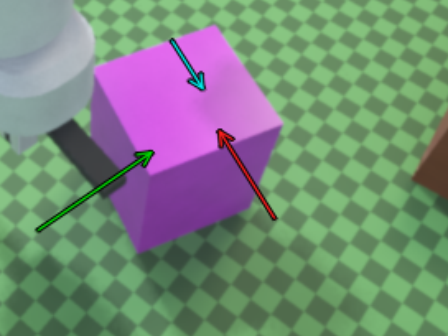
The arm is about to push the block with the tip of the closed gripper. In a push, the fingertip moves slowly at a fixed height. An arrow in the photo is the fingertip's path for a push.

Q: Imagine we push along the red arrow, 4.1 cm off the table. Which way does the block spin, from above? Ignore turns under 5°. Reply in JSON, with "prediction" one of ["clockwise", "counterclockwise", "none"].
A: {"prediction": "counterclockwise"}
